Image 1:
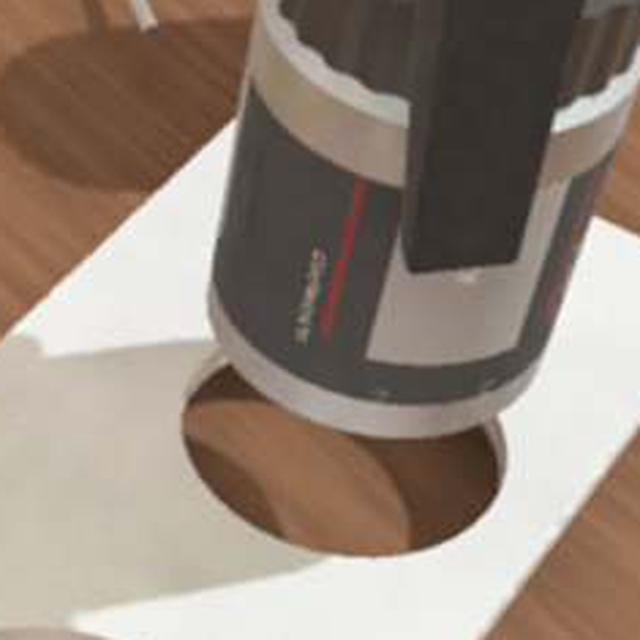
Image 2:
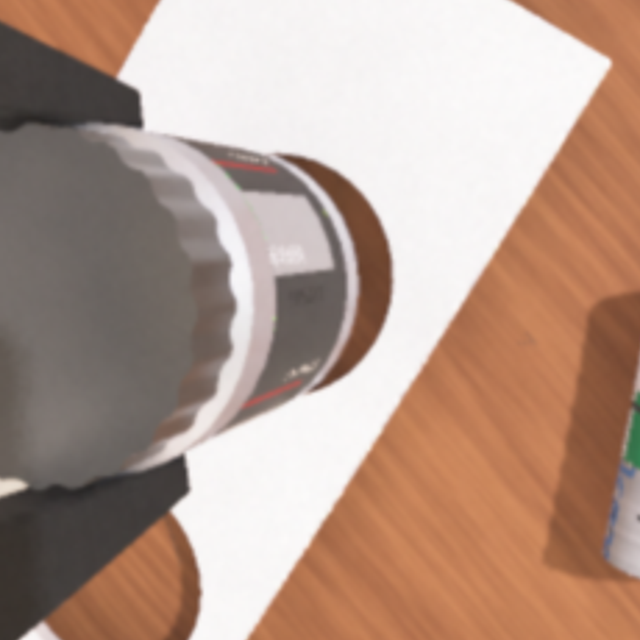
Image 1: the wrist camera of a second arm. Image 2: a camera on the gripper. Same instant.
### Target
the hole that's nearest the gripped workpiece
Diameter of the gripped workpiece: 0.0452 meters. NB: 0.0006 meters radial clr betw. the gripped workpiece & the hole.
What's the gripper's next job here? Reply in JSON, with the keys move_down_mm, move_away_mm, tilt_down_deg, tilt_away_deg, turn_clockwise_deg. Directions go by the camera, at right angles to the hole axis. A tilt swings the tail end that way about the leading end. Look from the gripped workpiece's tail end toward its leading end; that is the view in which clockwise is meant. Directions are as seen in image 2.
{"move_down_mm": -0.2, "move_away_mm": 0.0, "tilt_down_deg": 0, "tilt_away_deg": 0, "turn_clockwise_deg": 0}
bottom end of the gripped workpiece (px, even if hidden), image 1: (372, 324)
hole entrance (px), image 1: (343, 432)
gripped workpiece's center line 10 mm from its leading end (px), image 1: (386, 268)
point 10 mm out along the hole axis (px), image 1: (356, 382)
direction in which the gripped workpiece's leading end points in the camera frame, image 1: [-0.05, 0.64, 0.76]
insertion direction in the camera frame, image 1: [-0.05, 0.64, 0.76]
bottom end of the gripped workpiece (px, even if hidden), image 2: (231, 282)
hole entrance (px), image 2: (273, 276)
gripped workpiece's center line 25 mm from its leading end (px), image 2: (169, 290)
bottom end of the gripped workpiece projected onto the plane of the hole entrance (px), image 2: (273, 277)
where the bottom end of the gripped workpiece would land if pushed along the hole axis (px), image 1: (343, 433)
